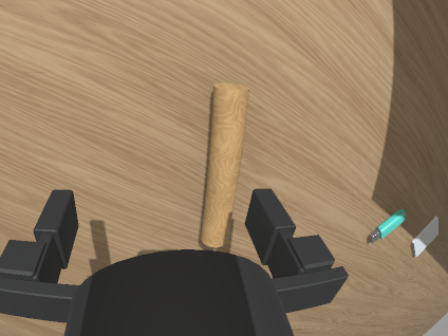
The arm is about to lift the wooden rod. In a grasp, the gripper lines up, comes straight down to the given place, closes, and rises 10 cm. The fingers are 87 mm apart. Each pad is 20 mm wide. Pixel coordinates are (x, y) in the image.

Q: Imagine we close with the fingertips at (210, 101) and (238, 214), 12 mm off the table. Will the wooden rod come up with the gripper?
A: No
